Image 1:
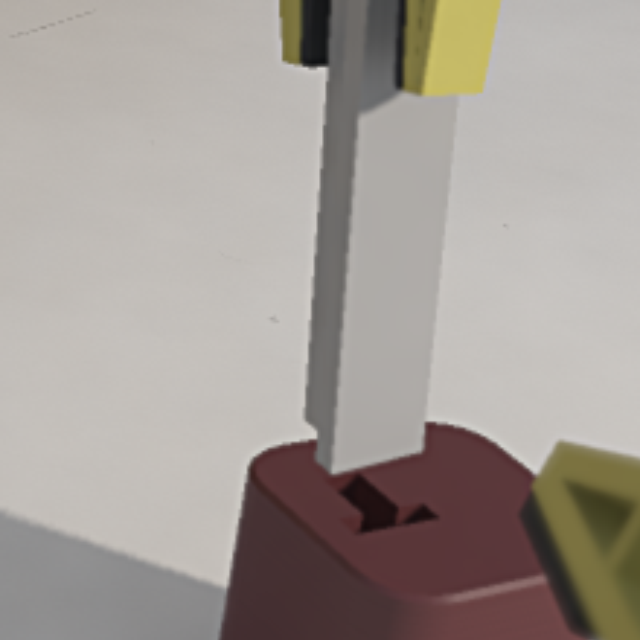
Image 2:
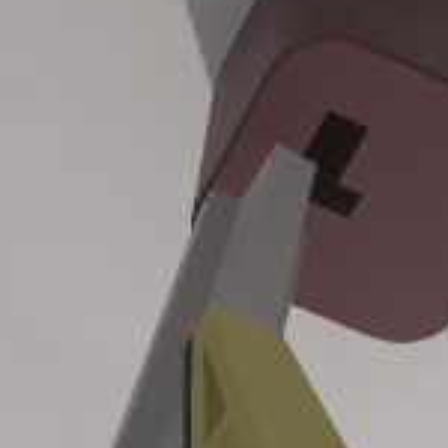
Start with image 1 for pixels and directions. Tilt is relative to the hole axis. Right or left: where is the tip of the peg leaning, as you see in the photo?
right
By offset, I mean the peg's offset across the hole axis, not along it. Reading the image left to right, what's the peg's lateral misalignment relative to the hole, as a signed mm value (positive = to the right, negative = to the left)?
-4.0 mm
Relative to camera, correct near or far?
Far
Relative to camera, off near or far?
Near
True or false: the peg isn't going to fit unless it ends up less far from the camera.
False
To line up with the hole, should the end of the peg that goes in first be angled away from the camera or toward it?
toward
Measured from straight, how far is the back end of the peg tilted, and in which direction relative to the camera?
3°, toward the camera
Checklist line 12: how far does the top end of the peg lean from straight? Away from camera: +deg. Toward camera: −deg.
-3°
